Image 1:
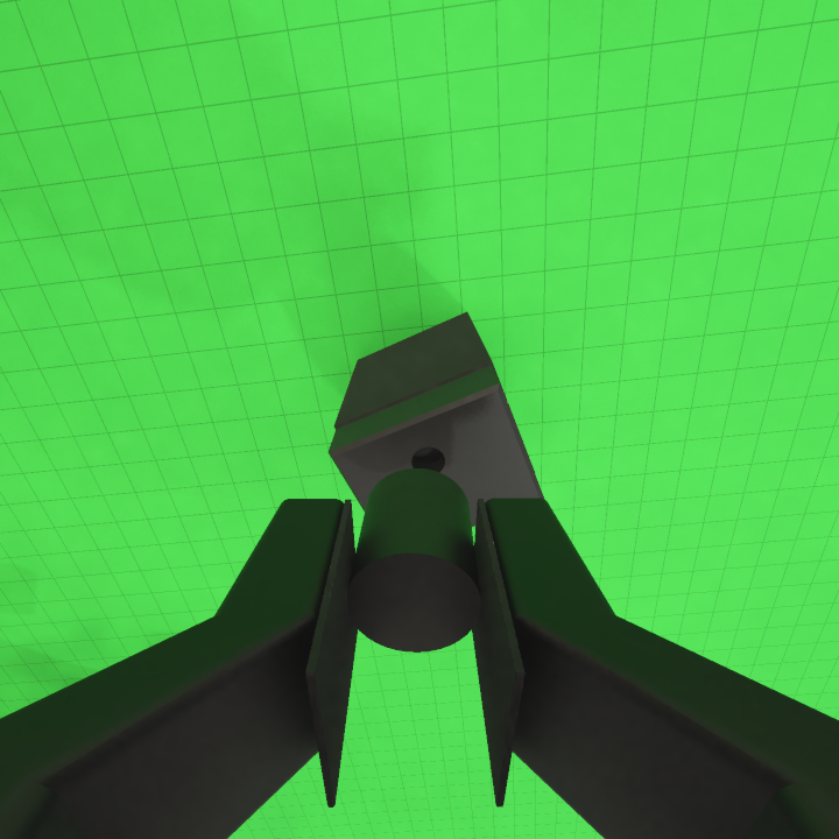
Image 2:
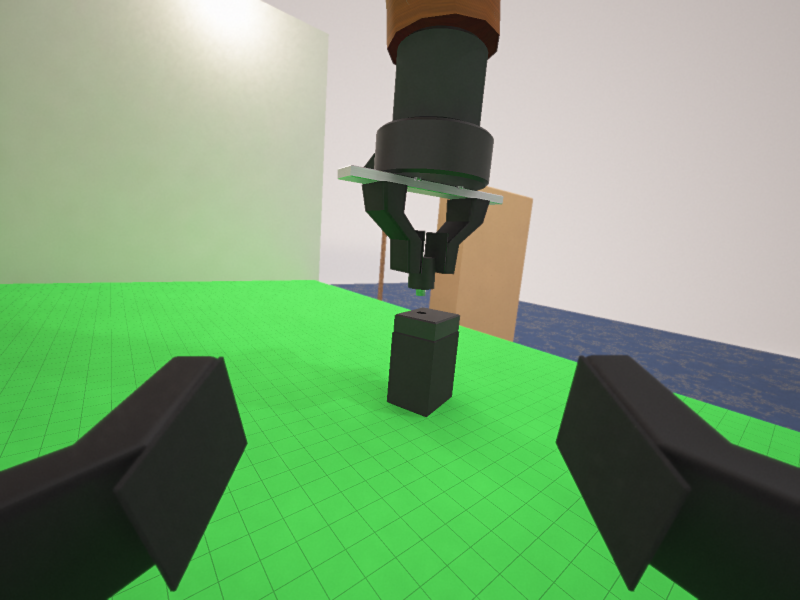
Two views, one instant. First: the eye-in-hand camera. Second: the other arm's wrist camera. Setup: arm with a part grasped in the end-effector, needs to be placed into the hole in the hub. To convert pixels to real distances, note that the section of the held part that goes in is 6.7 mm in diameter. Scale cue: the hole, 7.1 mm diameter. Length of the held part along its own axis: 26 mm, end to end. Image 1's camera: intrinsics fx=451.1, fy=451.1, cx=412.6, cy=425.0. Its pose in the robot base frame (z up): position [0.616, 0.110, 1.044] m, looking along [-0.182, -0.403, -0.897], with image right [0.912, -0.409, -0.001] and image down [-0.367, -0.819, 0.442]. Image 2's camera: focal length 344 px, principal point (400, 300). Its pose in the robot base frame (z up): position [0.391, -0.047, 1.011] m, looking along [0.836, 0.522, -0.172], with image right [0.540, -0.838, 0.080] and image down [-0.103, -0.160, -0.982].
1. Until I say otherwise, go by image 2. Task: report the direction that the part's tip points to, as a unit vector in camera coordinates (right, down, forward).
[-0.04, 0.98, 0.18]

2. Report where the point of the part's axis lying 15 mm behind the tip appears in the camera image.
(421, 273)

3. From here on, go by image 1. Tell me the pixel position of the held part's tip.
(418, 495)

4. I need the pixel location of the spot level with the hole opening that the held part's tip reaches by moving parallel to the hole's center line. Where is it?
(417, 461)

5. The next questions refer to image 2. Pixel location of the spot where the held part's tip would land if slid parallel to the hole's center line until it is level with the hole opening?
(419, 312)

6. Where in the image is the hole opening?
(421, 312)

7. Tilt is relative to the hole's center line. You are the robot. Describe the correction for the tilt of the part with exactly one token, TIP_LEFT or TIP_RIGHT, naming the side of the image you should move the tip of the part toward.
TIP_LEFT

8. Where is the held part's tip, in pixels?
(420, 295)

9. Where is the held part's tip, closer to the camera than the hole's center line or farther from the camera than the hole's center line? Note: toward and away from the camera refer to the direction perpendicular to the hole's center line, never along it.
closer

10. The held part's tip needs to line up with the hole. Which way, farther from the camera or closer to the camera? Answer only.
farther

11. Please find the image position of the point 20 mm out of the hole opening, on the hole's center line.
(424, 284)

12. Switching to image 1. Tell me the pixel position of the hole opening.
(428, 461)

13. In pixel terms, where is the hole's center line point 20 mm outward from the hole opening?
(431, 521)

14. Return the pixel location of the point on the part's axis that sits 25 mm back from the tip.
(413, 600)

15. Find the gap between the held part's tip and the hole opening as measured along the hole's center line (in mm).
12.4 mm

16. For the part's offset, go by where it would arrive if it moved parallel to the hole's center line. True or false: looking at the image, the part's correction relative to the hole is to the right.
True

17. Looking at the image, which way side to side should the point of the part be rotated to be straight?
Left

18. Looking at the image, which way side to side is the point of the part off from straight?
Right
